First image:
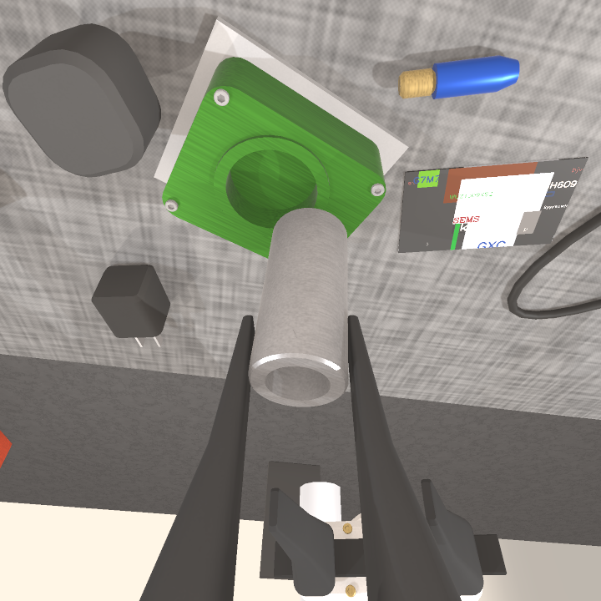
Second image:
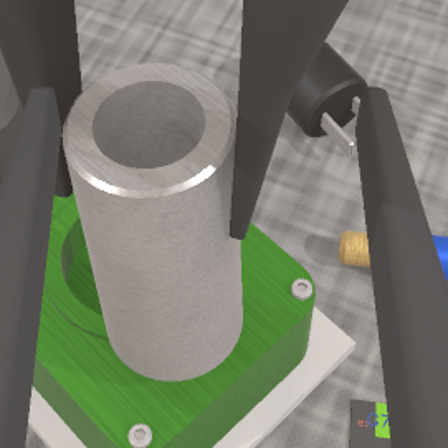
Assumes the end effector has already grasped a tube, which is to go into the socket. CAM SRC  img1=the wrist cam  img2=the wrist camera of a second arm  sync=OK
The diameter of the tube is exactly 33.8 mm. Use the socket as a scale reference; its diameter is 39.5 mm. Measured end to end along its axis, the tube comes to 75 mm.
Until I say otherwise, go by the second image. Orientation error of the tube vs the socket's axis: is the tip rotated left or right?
right
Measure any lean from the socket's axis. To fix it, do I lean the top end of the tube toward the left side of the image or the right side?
Right side
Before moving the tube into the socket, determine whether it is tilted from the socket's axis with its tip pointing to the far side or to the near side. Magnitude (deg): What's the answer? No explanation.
0.9° to the near side
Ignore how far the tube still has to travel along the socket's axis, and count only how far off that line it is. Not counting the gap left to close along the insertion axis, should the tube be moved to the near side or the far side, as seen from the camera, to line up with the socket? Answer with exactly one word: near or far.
far
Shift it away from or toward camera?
Away
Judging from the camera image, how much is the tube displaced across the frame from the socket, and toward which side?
8.9 mm toward the right
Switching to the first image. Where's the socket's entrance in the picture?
(271, 192)
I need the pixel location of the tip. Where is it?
(309, 238)
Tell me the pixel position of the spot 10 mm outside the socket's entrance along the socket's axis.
(269, 206)
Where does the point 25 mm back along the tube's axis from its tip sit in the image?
(306, 278)
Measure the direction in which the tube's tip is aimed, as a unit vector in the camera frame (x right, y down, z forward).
[0.07, -0.75, 0.66]
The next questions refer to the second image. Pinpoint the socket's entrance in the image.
(134, 253)
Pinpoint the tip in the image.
(174, 316)
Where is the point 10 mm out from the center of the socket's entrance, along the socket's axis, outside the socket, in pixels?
(132, 233)
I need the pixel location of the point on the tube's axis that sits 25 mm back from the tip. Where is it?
(167, 261)
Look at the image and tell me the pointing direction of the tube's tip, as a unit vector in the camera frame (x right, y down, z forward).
[0.04, 0.69, 0.72]
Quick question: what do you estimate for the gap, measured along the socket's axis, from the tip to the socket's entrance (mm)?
7.7
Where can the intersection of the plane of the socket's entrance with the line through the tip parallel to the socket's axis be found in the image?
(175, 331)
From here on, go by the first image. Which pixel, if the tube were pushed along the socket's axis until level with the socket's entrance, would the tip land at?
(310, 228)
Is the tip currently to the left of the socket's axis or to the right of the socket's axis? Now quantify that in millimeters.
18.2 mm right
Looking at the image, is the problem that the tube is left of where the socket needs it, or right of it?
It's right of it.
